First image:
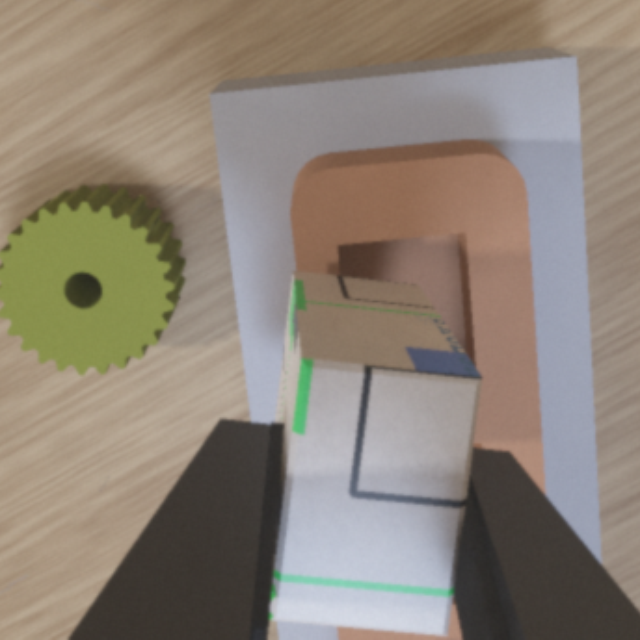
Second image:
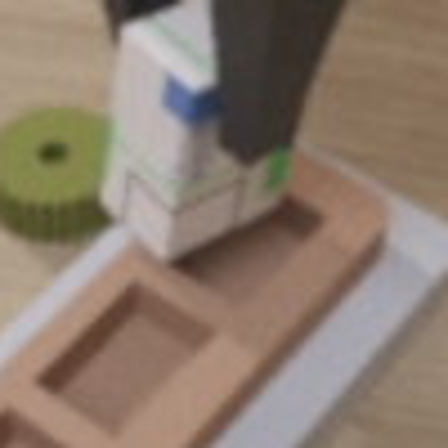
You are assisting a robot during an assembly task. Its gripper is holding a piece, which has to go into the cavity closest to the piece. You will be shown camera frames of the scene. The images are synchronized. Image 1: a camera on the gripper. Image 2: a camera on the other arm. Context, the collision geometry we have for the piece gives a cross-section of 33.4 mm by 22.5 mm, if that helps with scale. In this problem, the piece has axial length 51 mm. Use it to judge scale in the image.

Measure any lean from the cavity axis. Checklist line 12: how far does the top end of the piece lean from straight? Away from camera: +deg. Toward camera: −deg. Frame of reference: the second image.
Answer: 3°
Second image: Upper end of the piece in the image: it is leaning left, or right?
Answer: right
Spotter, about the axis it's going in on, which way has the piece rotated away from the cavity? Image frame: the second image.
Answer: Clockwise
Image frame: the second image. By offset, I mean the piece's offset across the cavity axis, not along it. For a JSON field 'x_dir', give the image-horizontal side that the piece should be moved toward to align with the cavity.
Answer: right
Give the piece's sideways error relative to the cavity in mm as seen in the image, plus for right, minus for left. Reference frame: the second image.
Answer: -12.7 mm
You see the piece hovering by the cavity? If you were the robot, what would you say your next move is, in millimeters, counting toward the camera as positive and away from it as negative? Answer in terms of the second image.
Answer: +4.0 mm
